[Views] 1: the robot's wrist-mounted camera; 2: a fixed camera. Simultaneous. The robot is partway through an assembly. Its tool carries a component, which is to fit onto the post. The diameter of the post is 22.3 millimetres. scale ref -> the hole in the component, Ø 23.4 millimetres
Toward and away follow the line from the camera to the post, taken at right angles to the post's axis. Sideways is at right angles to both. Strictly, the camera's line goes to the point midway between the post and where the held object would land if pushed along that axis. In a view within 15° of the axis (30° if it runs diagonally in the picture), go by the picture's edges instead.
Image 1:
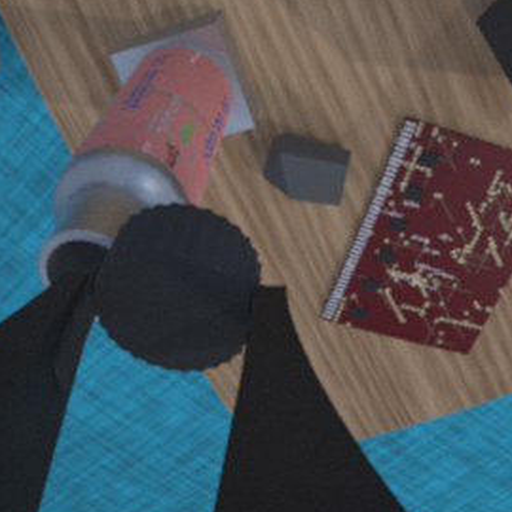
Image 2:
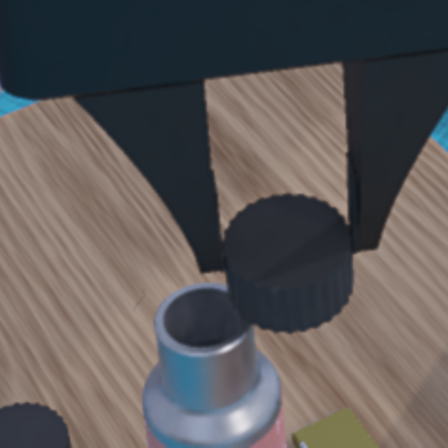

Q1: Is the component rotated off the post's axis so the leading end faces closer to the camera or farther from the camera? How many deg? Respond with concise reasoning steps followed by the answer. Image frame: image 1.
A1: If it were straight, the component would be seen about 36° from end-on
It's seen about 39° from end-on
Its back end leans 39 - 36 = 3° farther from the camera, so its leading end points closer to the camera
Answer: closer, 3°

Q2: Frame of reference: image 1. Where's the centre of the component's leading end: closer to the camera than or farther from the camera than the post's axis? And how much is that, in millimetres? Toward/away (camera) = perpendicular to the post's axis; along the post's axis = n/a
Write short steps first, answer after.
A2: Image 1: leading end at (186, 265), post at (88, 278)
Image 2: leading end at (290, 284), post at (203, 317)
Let g be the gap along the axis, d the offset away from image 1's camera, and s the offset to the right in image 1
s ≈ 16.6 mm
In image 1 it looks -10.6 mm out along the axis: 0.64 g + 0.77 d - 0.06 s = -10.6
In image 2 it looks 5.0 mm out along the axis: 0.69 g - 0.67 d - 0.27 s = 5.0
Solving: g = 0.9 mm, d = -13.2 mm
Answer: closer, 13.2 mm

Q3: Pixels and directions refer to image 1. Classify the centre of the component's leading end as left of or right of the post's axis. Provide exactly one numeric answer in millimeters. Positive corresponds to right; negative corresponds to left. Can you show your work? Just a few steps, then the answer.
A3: Leading end at (186, 265), post at (88, 278)
Gap along the axis ≈ 0.9 mm
Pushed straight on, it lands at (187, 262)
Its miss has a component of 85.6 px right
Scale that way ≈ 5.14 px/mm
Offset = 85.6 / 5.14 = 16.7 mm
Answer: 16.7
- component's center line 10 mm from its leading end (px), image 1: (176, 298)
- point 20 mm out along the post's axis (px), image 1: (59, 339)
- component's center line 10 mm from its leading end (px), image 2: (287, 254)
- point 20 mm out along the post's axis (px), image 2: (196, 252)
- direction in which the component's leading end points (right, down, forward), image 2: [0.04, 0.78, 0.63]
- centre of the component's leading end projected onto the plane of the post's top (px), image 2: (290, 286)
